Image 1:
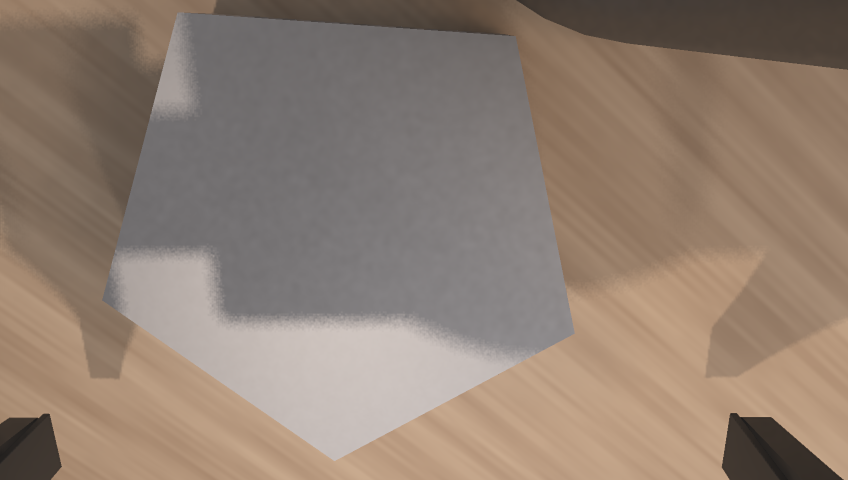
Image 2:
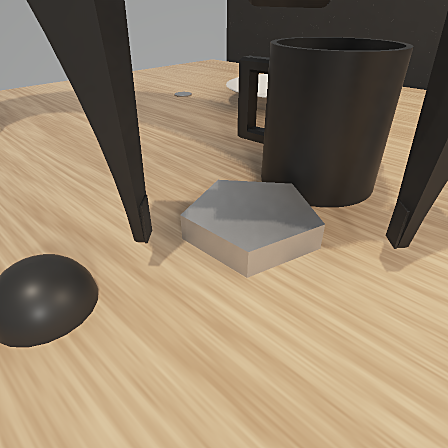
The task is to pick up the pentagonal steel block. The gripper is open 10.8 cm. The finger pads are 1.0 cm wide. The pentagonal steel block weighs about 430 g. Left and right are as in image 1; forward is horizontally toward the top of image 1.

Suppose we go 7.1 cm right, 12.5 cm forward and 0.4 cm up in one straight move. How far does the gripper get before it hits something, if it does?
About 11.4 cm
